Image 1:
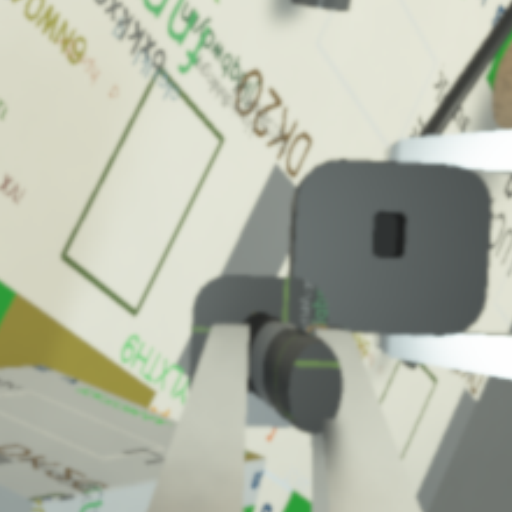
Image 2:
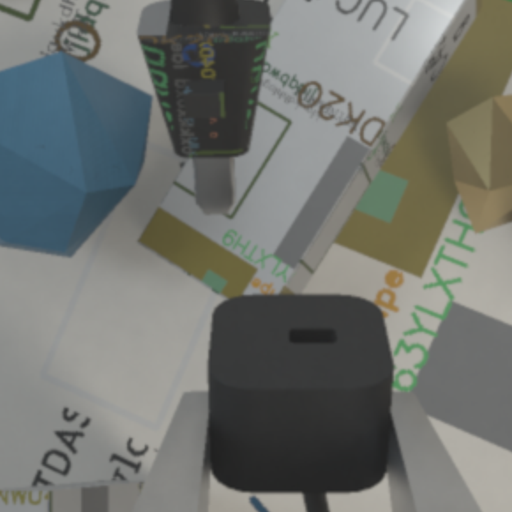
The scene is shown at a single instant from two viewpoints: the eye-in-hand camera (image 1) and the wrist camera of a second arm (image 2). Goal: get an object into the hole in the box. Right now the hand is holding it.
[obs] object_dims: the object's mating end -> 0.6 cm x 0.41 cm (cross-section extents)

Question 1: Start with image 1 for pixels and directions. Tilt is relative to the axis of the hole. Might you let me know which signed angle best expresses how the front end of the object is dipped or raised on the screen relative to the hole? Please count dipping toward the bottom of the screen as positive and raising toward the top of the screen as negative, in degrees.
-2°
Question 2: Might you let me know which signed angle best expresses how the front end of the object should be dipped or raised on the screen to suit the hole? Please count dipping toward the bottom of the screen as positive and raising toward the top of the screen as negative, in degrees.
+2°
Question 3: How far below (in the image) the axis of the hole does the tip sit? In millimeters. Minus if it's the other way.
13
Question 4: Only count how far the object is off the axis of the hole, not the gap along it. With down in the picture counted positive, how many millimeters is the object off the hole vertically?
13 mm
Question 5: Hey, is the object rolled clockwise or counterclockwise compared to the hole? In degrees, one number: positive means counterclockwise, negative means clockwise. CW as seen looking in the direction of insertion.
0
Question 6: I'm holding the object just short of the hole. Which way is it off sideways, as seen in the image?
Left.
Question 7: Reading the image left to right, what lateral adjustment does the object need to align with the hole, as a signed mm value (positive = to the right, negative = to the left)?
+23 mm
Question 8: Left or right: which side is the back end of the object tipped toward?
Right
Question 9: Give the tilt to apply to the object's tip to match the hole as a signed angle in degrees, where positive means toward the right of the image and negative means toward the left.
+9°
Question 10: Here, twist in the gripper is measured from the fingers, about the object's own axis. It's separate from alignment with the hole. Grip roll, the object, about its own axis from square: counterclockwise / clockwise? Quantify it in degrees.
0 deg
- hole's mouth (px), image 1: (389, 234)
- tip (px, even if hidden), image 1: (222, 328)
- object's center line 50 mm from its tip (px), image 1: (295, 375)
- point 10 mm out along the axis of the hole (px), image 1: (397, 234)
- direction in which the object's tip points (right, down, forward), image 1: [-0.14, -0.09, 0.99]
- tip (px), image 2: (216, 210)
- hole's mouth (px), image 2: (312, 335)
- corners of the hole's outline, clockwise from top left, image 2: (289, 328), (334, 328), (336, 343), (289, 343)
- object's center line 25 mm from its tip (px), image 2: (206, 46)
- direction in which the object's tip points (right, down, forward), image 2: [0.02, 0.75, 0.66]
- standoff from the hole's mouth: 9 mm
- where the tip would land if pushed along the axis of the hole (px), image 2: (218, 267)
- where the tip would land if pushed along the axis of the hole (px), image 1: (223, 324)
